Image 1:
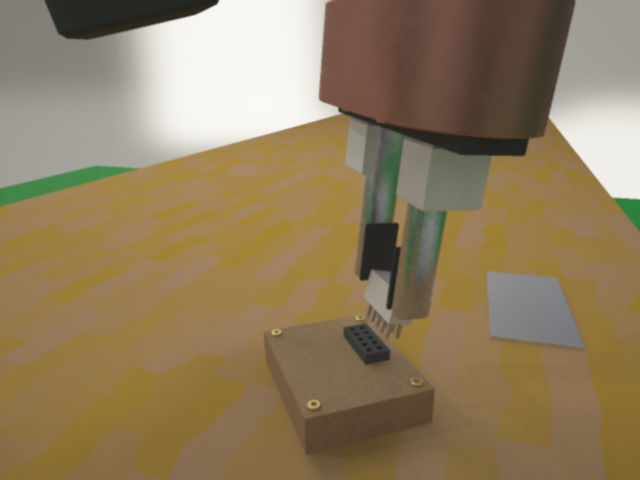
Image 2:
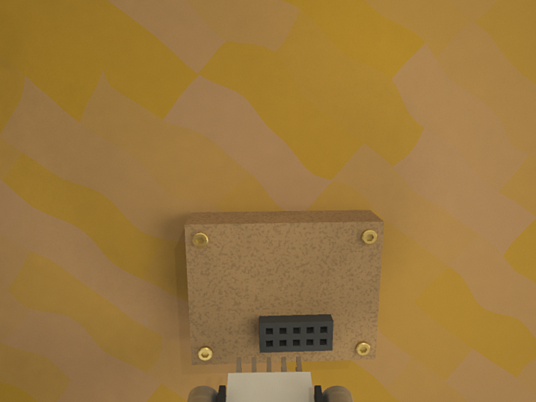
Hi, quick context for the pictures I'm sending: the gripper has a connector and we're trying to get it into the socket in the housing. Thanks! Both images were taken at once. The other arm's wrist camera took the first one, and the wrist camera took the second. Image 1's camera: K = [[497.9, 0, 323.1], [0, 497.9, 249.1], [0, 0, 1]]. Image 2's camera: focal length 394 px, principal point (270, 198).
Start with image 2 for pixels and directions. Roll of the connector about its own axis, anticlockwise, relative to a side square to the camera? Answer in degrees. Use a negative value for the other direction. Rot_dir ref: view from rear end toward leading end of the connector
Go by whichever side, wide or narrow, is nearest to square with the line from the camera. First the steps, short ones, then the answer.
Across its leading end, its midline runs from (237, 364) to (300, 363)
Square to the camera, that would run from (237, 364) to (300, 362)
So it's rolled about 1° clockwise
=> -1
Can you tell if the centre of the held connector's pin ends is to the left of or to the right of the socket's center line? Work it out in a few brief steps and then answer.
Leading end at (268, 363), socket at (296, 337)
Gap along the axis ≈ 11.2 mm
Pushed straight in, it lands at (267, 344)
Its miss has a component of 29.8 px to the left
Scale that way ≈ 2.68 px/mm
Offset = 29.8 / 2.68 = 11.1 mm
=> left
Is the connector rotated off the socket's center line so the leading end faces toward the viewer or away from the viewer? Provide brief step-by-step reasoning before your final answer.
Leading end at (268, 363)
10 mm back along its center line: (269, 389)
If it were straight, that would be at (270, 383)
The difference has a component of 6.6 px away from the viewer
At about 2.69 px/mm, that's 6.6 / 2.69 = 2.5 mm
Its rear end leans asin(2.5 / 10) = 14° that way, so its leading end points toward the viewer
=> toward
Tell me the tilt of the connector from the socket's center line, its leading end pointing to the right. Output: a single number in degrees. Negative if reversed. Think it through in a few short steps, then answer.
Leading end at (268, 363)
10 mm back along its center line: (269, 389)
If it were straight, that would be at (270, 383)
The difference has a component of 1.6 px to the left
At about 3.1 px/mm, that's 1.6 / 3.1 = 0.5 mm
Its rear end leans asin(0.5 / 10) = 3° that way, so its leading end points to the right
=> 3
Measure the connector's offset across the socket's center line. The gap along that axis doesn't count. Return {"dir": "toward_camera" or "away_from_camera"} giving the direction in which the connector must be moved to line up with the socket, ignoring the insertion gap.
{"dir": "toward_camera"}
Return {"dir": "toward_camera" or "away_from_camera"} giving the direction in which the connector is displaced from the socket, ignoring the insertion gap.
{"dir": "away_from_camera"}
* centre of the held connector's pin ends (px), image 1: (381, 326)
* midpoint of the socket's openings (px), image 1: (365, 338)
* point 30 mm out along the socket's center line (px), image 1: (367, 280)
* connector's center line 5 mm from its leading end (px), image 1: (384, 316)
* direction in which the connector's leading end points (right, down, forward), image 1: [-0.23, 0.93, 0.27]
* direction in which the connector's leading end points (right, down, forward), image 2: [-0.03, -0.46, 0.89]
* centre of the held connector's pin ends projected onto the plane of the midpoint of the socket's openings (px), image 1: (381, 348)
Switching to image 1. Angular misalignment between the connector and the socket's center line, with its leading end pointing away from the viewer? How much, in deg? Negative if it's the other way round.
-5
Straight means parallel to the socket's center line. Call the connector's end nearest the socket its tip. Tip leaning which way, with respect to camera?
Toward the camera.
